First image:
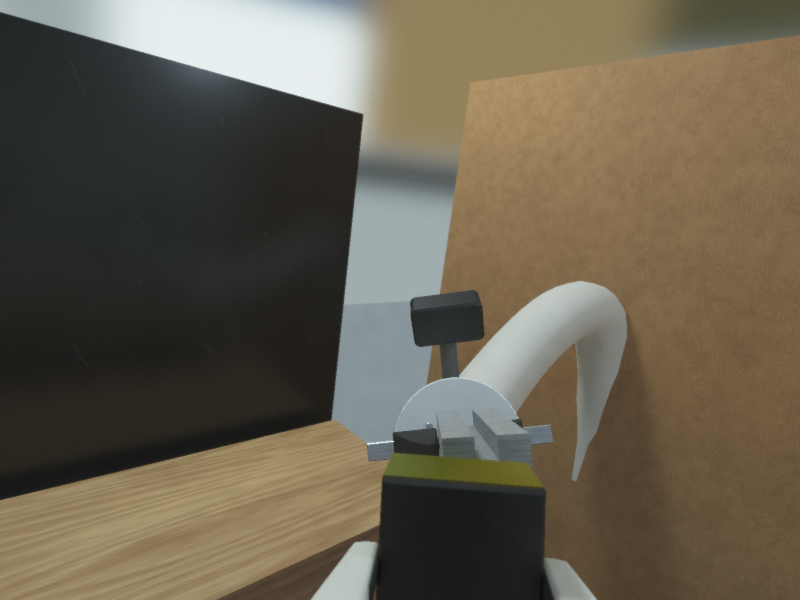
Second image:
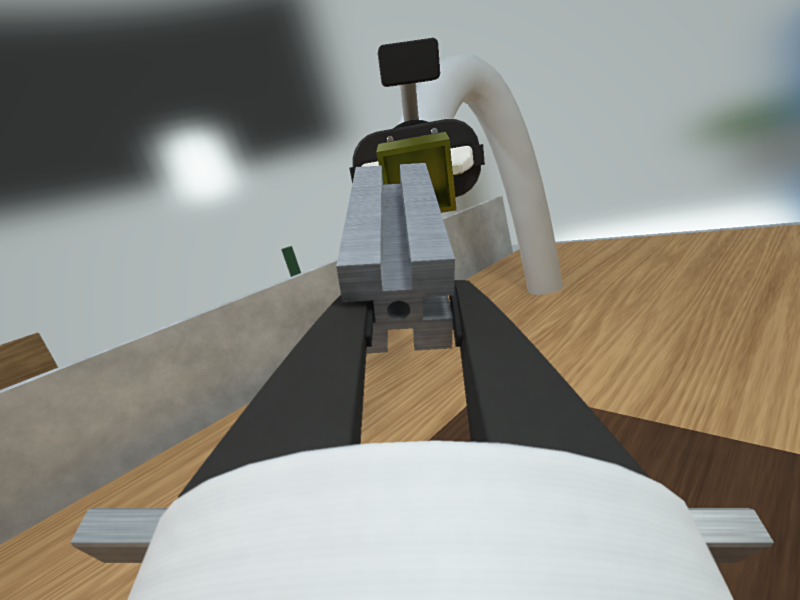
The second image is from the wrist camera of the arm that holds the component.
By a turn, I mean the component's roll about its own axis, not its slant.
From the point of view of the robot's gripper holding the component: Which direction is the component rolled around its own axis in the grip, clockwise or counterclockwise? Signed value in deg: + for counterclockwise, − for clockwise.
3
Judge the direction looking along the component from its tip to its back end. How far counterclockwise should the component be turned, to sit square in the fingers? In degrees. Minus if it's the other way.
3
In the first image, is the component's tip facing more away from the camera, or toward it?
Toward
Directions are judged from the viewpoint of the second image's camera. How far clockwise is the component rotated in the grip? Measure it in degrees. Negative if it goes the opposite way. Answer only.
-3
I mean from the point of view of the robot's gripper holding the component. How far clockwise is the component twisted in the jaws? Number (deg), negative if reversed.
-3
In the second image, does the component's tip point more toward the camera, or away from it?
Away
